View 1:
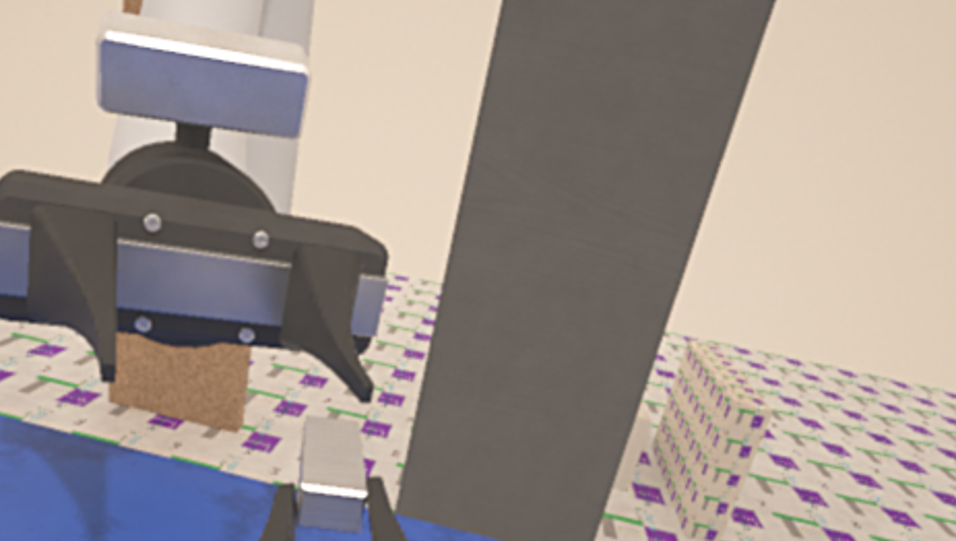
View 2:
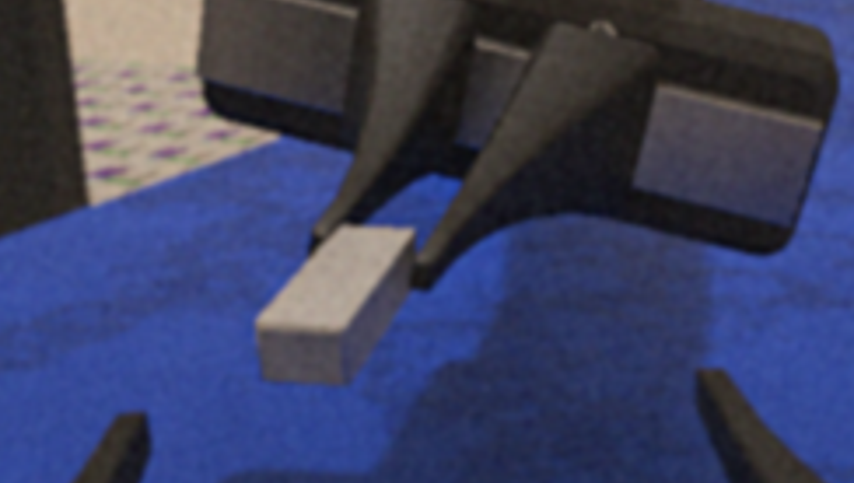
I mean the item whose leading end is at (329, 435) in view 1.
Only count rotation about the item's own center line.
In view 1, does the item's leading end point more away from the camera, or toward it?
away
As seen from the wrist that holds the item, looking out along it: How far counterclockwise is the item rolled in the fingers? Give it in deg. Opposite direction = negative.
-13
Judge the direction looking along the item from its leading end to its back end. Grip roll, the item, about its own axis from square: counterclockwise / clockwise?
counterclockwise
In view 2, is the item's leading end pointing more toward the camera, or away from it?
toward
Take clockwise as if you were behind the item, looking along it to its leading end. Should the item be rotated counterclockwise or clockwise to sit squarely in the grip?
counterclockwise
